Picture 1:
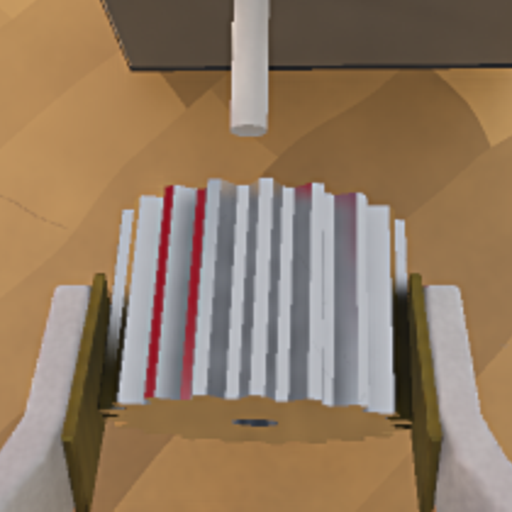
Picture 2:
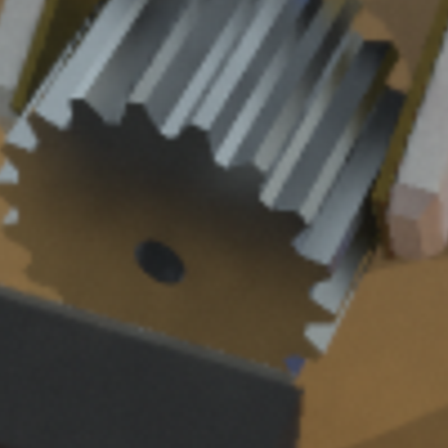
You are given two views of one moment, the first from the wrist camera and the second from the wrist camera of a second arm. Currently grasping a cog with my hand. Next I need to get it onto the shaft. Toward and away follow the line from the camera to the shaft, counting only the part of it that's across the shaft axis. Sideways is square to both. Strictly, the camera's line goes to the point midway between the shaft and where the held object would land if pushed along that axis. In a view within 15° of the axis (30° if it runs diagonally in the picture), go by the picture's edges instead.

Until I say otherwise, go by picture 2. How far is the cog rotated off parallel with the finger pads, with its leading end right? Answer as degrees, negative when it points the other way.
-2

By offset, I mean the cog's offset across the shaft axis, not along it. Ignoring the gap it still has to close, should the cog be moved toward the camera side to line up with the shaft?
Yes

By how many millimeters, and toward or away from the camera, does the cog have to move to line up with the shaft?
1.4 mm toward the camera.

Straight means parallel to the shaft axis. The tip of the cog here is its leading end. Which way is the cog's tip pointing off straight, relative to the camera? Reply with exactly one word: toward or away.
away
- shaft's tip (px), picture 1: (248, 130)
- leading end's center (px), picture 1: (263, 228)
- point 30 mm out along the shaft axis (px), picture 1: (243, 372)
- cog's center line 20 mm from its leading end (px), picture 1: (256, 397)
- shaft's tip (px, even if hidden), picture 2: (125, 356)
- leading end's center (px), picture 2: (160, 262)
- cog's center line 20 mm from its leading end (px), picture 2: (242, 124)
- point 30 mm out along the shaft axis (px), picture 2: (246, 151)
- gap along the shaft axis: 12.8 mm
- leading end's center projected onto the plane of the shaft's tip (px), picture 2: (105, 354)
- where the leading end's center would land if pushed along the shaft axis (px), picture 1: (264, 131)

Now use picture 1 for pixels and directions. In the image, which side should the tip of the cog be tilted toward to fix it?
Left

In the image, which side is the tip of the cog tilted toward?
Right
